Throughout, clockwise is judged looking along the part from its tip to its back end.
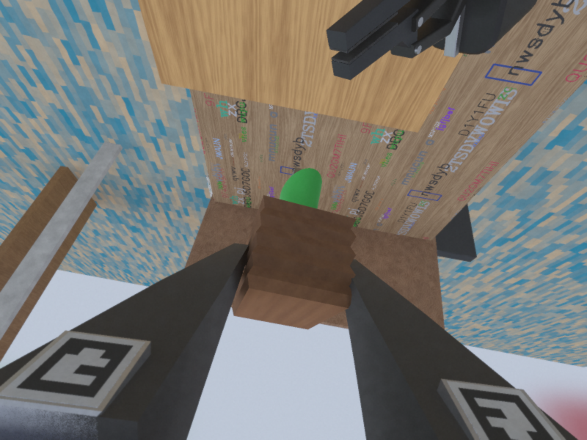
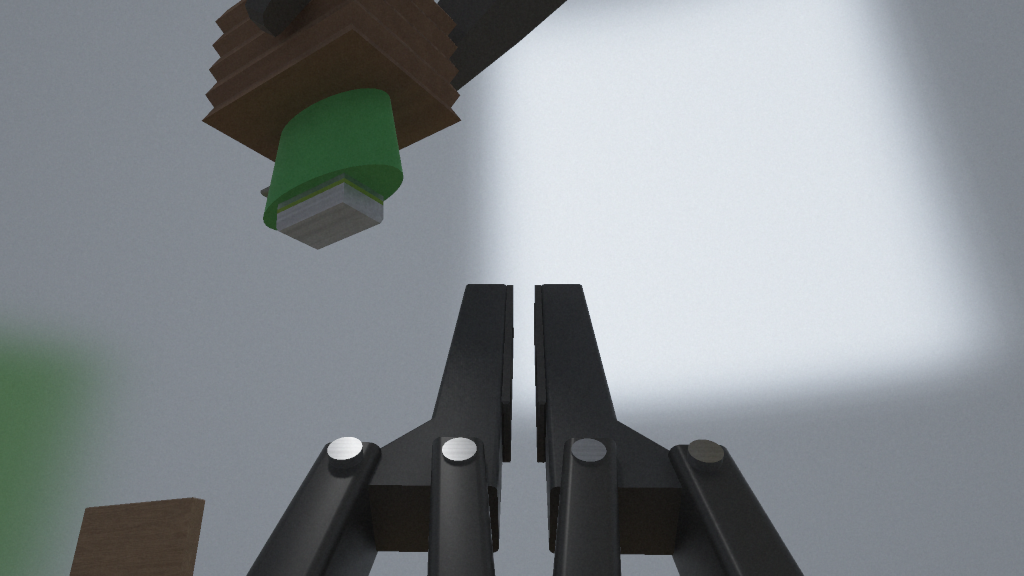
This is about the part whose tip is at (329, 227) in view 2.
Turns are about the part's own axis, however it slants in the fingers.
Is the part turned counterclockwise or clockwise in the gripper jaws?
counterclockwise
